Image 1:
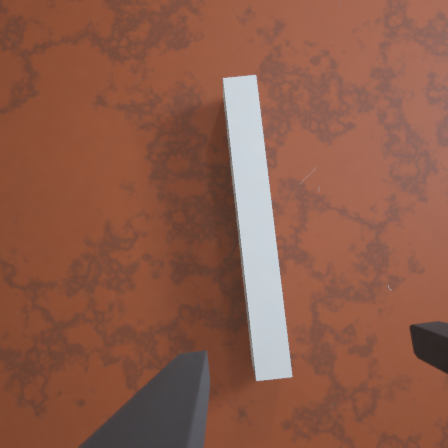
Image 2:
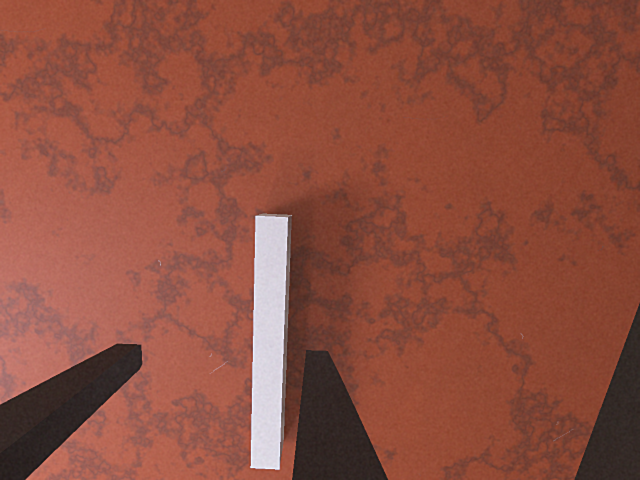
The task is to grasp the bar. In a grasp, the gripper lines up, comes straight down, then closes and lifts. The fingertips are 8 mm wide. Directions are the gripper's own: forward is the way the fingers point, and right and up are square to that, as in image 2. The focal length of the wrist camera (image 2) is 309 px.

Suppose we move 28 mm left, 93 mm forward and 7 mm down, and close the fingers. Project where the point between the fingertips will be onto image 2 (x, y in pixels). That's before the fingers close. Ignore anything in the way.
[227, 287]

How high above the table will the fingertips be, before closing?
11 mm

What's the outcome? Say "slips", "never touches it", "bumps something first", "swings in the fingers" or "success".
bumps something first

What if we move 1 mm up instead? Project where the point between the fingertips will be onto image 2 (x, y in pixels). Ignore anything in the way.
[223, 355]

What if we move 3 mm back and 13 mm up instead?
[220, 321]

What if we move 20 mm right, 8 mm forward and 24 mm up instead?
[292, 276]

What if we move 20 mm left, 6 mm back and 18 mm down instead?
[151, 421]
